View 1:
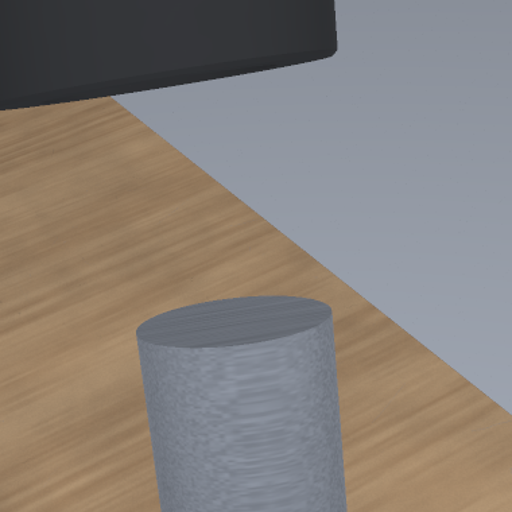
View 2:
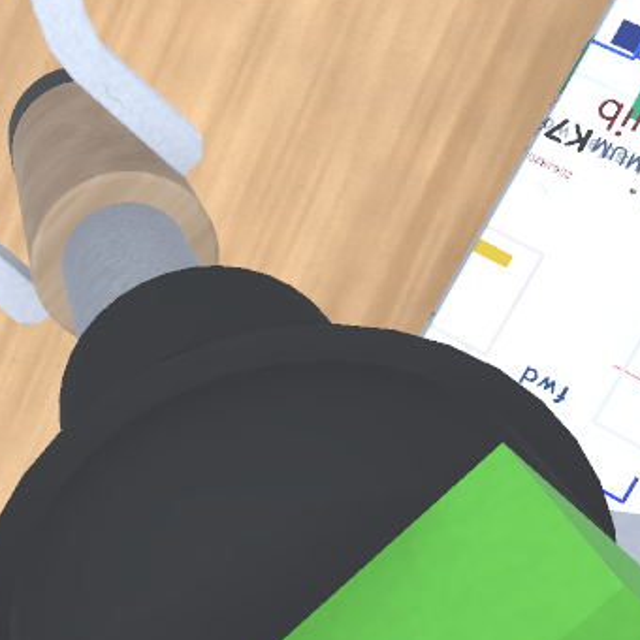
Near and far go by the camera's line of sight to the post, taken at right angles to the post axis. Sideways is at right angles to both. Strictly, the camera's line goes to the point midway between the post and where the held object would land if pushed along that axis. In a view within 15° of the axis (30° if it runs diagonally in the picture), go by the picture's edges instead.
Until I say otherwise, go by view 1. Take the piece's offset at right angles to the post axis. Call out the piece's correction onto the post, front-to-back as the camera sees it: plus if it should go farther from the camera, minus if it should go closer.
+3.5 mm
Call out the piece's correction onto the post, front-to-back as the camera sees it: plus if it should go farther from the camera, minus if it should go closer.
+3.5 mm
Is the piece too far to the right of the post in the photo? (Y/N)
N
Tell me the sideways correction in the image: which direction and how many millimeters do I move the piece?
Right, 3.3 mm
